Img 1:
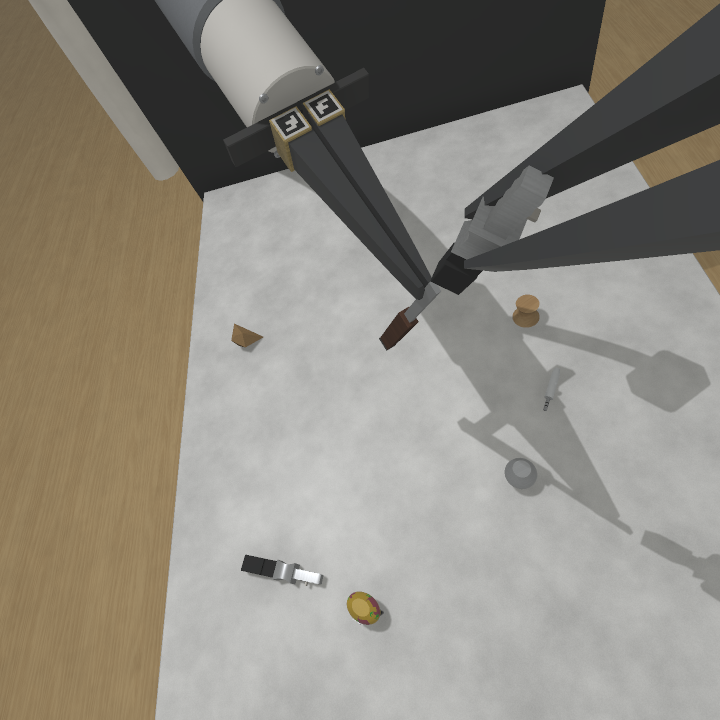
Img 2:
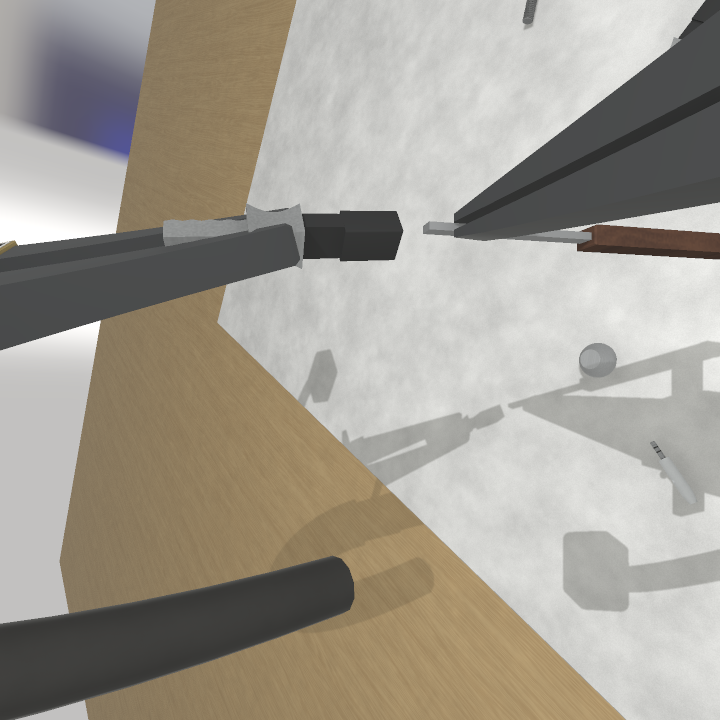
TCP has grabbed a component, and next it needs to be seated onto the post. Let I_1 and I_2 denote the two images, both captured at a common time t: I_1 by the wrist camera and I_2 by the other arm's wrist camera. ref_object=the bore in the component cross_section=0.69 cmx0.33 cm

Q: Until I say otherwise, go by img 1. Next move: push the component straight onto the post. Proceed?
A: Not yet. Tilt the component's tail end 3° left and 3° down in the image, pivoting on its leading end. Turn it 34° clockwise, as seen from its tail end. Shift the component 3.5 mm left and 0.9 mm down in the image. Then push it straight on.
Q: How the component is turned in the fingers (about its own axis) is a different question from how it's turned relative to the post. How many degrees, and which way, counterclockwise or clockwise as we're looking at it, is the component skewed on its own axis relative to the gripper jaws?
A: 24 degrees clockwise
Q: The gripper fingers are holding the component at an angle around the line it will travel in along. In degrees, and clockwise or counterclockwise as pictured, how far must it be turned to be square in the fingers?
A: 24 degrees, counterclockwise
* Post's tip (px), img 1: (435, 286)
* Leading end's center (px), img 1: (448, 278)
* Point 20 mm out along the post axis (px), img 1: (446, 274)
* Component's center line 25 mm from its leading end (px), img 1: (468, 256)
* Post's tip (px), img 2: (426, 227)
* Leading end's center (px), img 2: (395, 235)
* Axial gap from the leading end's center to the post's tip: 11.4 mm
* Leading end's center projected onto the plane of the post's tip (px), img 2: (425, 237)
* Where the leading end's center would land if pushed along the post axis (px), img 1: (442, 285)
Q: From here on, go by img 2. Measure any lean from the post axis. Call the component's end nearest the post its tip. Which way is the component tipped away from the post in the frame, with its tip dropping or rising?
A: rising
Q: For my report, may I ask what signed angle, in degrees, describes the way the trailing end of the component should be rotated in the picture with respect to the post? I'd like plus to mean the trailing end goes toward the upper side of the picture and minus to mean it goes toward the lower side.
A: +4°
